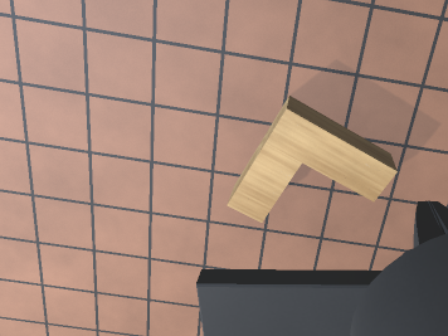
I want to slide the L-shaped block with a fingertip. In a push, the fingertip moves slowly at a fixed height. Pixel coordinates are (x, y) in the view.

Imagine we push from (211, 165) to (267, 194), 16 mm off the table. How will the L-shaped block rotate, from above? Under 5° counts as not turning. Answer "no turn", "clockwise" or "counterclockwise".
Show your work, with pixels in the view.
In the view, it goes mostly right.
The center of mass is at (305, 159).
The push's line passes below the center of mass.
Pushing right, below the center of mass, turns it counterclockwise.
Answer: counterclockwise
